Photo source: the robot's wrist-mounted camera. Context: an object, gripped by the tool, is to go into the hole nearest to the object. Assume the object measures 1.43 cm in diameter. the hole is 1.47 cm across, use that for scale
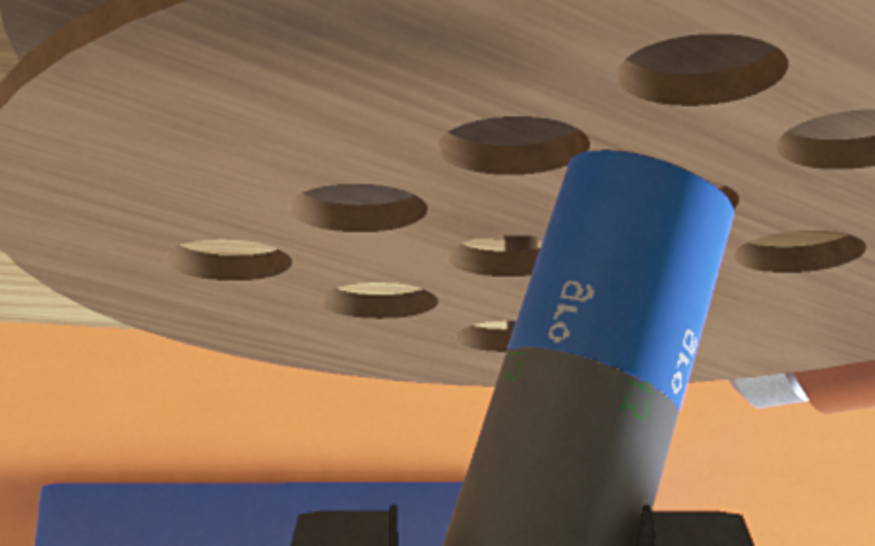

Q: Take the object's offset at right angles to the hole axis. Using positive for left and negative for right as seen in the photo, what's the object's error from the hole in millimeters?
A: +5.1 mm
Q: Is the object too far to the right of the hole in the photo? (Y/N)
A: N
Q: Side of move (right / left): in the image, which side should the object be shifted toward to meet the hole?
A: Right
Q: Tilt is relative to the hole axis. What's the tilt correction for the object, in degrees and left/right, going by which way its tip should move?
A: 19.4° left
